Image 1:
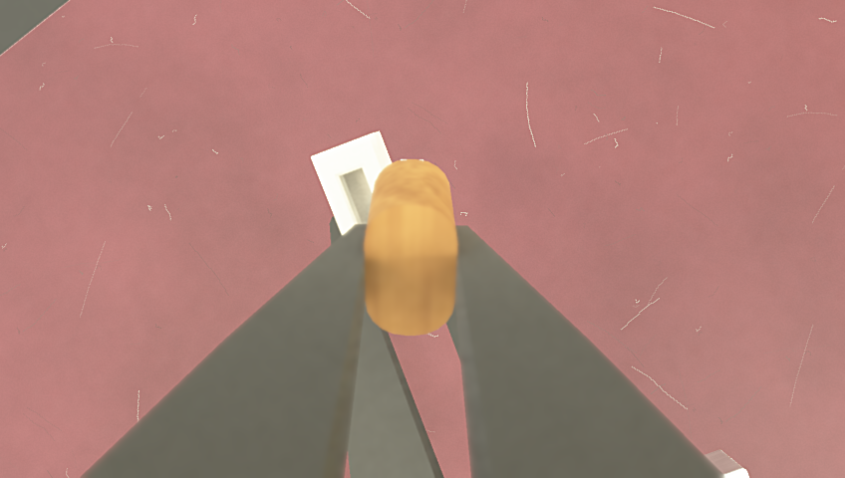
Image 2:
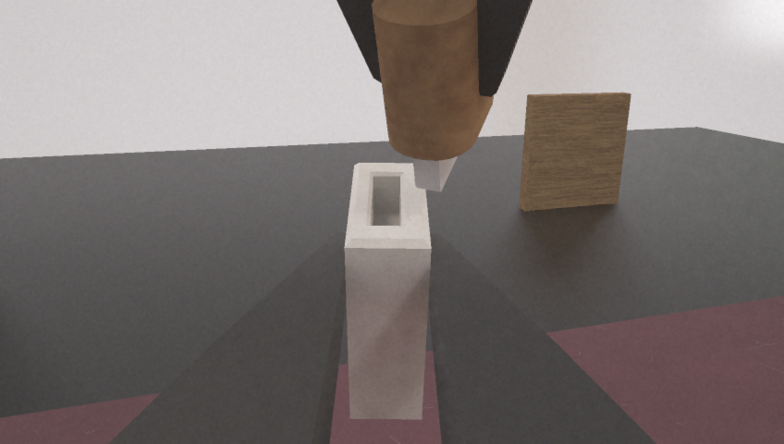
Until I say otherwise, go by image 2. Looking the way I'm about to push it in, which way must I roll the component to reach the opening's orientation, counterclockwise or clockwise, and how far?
Counterclockwise, 21°.

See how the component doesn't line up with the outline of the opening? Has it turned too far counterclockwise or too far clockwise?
clockwise

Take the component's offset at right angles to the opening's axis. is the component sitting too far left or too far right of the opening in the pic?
too far right

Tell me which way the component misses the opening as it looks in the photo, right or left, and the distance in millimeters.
Right, 12 millimeters

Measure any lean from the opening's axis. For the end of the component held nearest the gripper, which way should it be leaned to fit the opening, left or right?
right

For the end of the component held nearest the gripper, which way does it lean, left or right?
left

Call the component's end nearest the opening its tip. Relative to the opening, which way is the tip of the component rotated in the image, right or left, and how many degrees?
Right, 6 degrees

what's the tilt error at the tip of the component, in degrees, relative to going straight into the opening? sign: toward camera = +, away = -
-14°
